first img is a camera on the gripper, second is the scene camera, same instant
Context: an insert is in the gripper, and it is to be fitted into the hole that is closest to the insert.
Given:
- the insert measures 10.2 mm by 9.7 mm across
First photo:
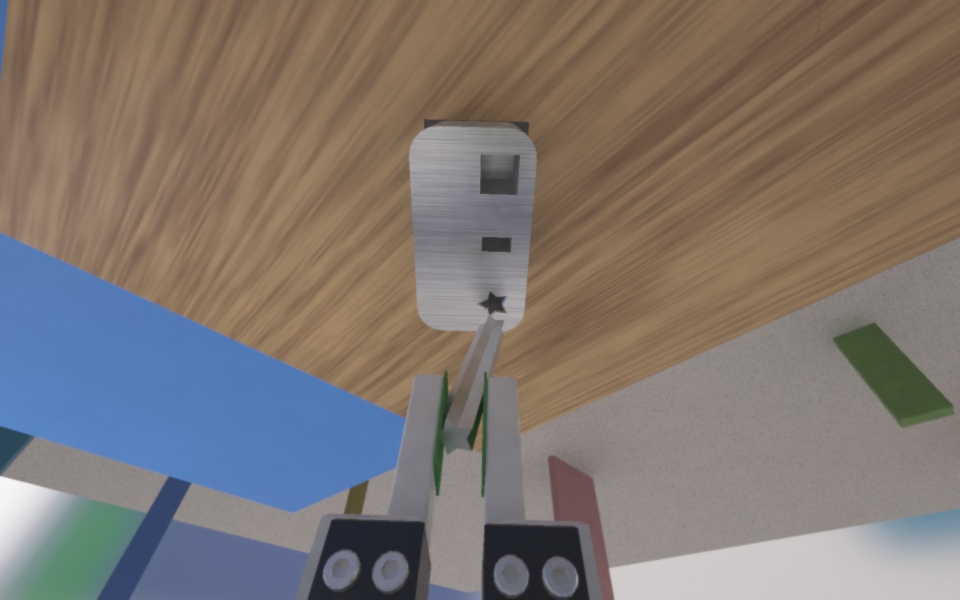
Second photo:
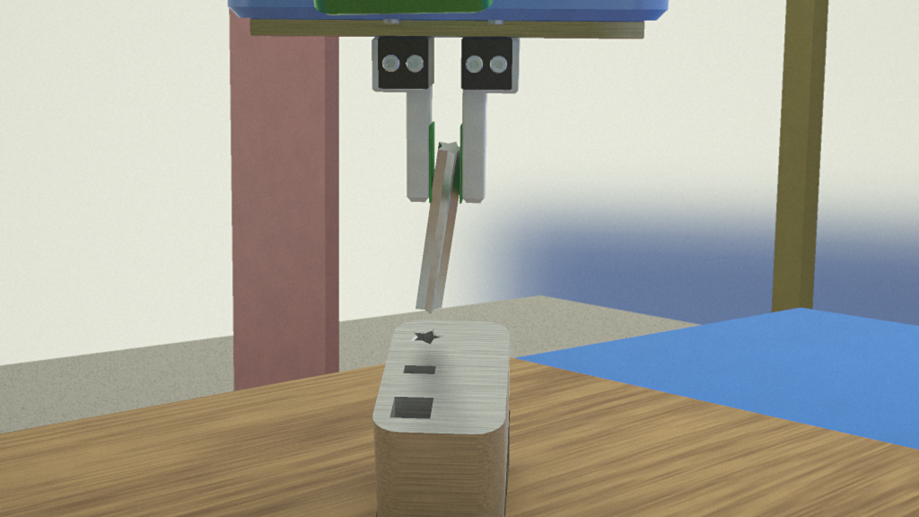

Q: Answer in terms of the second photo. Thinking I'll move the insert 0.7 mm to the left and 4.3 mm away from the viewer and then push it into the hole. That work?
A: Not yet. That move goes the wrong way. Tilt the insert's tail end 8° to the left and 9° away from the viewer, pivoting on its tip. Shift the insert 0.7 mm to the left and 4.3 mm toward the viewer. Then guide it straight in.
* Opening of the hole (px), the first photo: (493, 304)
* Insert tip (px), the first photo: (493, 326)
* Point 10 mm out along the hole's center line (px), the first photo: (494, 316)
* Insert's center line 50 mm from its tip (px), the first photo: (467, 397)
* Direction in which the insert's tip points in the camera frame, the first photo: [0.17, -0.32, 0.93]
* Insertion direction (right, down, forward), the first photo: [0.02, -0.45, 0.89]
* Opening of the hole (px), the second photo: (426, 336)
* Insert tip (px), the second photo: (427, 305)
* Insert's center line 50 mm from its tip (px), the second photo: (444, 189)
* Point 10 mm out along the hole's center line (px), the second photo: (425, 312)
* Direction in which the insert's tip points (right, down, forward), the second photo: [-0.13, 0.84, 0.53]
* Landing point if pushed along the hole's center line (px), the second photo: (428, 330)
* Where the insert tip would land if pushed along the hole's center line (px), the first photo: (492, 313)

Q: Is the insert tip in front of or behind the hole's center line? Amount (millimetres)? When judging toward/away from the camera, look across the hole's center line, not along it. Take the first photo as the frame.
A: Behind, 4.3 mm
